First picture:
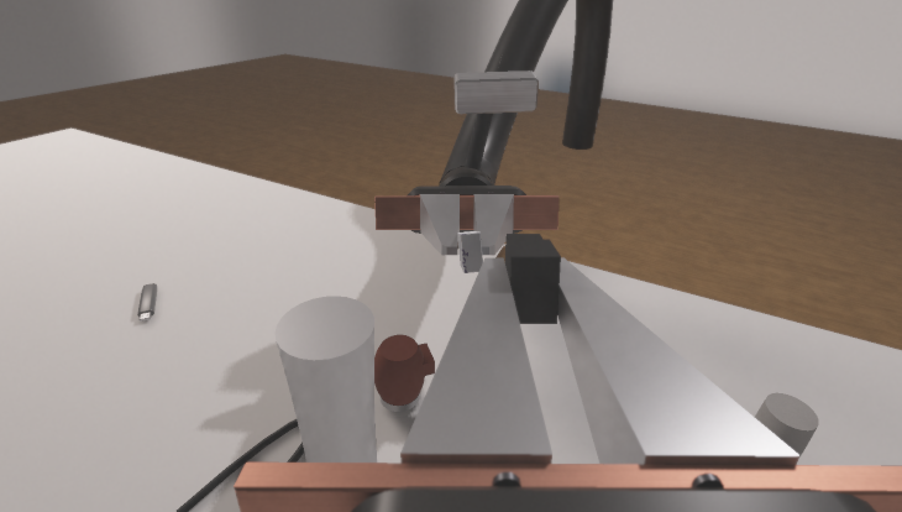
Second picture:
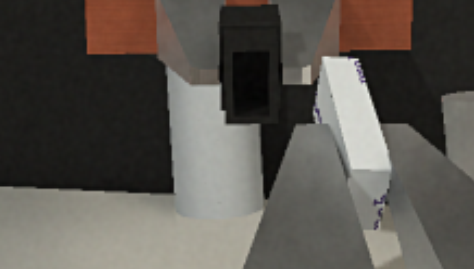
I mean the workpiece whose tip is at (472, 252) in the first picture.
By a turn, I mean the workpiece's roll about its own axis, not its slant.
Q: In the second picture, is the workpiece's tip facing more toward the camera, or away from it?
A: Away
